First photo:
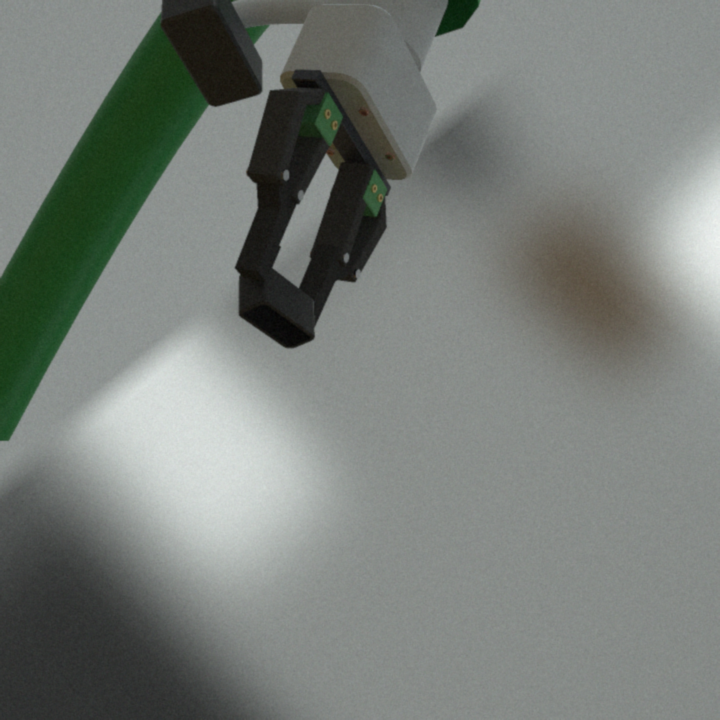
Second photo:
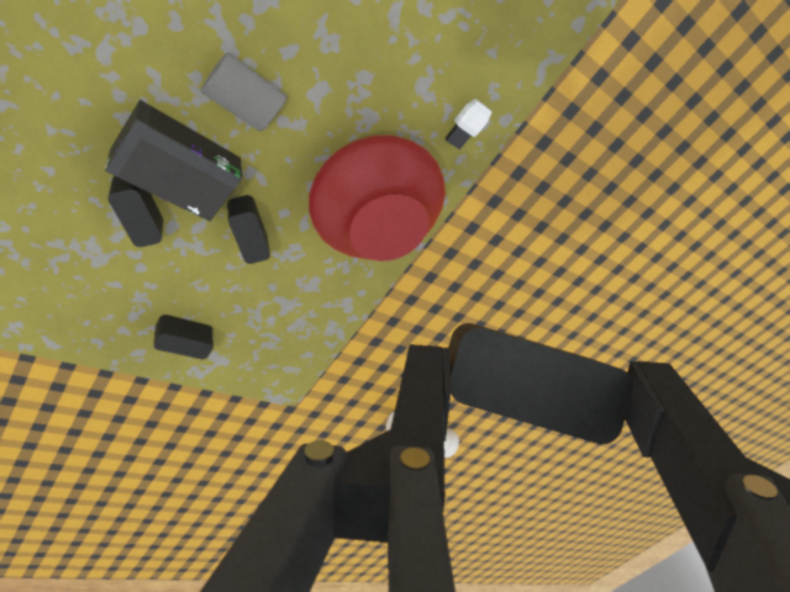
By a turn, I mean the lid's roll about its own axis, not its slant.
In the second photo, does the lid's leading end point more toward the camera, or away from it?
Away
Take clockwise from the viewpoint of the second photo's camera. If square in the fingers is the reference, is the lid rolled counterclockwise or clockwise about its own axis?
Clockwise
